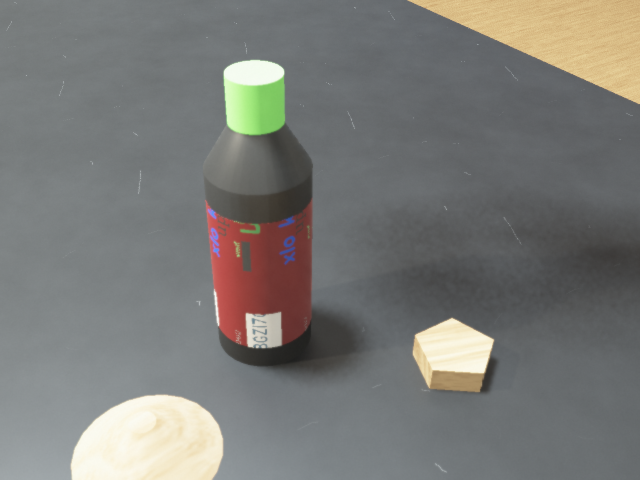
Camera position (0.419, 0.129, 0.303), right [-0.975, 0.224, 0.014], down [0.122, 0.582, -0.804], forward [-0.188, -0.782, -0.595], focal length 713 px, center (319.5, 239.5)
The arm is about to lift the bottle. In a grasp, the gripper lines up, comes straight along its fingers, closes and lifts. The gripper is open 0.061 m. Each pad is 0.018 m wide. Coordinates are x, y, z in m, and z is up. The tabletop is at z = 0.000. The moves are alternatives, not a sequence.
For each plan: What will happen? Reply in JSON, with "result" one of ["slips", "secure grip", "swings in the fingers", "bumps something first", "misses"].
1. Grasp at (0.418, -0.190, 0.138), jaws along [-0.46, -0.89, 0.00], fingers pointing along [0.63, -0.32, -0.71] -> {"result": "secure grip"}
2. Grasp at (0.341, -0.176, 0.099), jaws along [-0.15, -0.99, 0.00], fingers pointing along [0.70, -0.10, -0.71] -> {"result": "misses"}
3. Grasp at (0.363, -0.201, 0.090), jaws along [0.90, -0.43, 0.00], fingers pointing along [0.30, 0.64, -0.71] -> {"result": "slips"}
